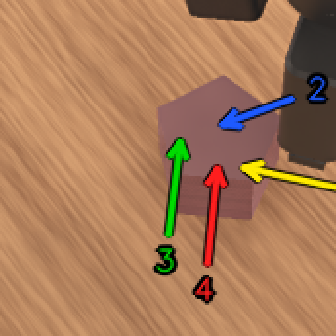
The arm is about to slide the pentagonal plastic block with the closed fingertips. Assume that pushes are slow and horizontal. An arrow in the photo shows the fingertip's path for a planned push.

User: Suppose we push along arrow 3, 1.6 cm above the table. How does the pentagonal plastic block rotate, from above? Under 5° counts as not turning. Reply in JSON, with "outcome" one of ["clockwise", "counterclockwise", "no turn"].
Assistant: {"outcome": "clockwise"}
